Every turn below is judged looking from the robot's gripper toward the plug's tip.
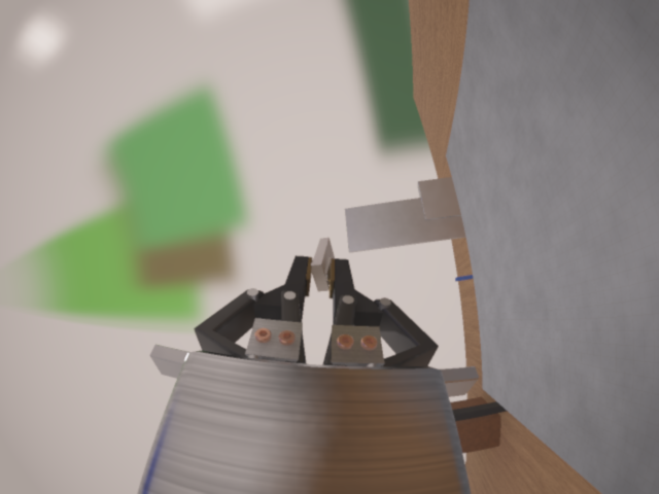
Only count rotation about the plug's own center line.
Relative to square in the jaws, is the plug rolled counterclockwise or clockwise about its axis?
counterclockwise
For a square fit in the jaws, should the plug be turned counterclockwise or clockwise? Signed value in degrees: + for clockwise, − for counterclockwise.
18
